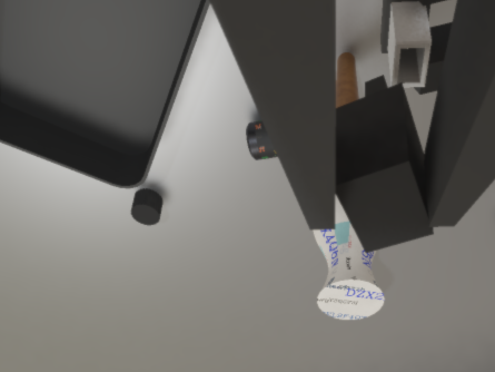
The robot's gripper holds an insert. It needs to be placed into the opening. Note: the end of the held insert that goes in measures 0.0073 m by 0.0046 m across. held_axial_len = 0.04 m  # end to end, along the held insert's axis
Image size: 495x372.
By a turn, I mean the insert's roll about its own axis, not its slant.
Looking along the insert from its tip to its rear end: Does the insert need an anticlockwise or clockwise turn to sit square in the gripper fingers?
anticlockwise
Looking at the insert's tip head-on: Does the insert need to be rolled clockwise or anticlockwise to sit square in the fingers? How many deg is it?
anticlockwise, 22 degrees
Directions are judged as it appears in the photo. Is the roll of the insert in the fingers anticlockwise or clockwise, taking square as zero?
anticlockwise
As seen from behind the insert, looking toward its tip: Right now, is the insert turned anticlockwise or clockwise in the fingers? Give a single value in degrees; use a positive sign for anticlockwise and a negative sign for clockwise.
22
